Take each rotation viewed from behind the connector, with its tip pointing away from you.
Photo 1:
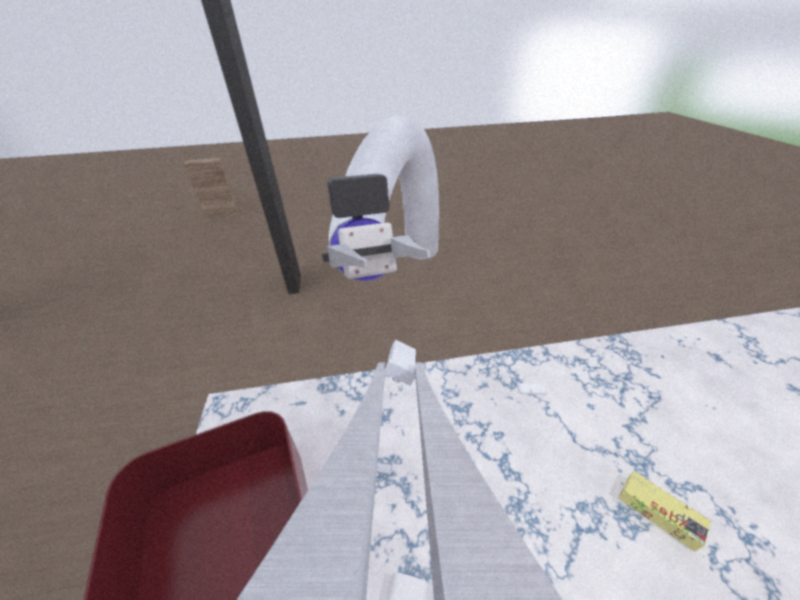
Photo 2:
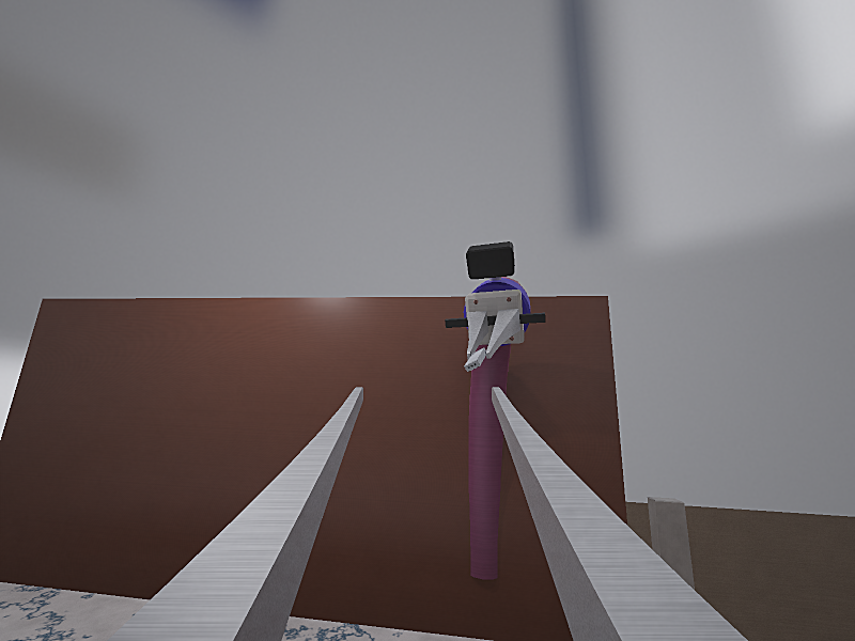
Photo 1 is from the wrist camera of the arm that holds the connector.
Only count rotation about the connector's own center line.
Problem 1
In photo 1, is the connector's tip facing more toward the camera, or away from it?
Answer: Away
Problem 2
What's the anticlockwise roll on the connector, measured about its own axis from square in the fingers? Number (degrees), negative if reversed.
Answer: -26
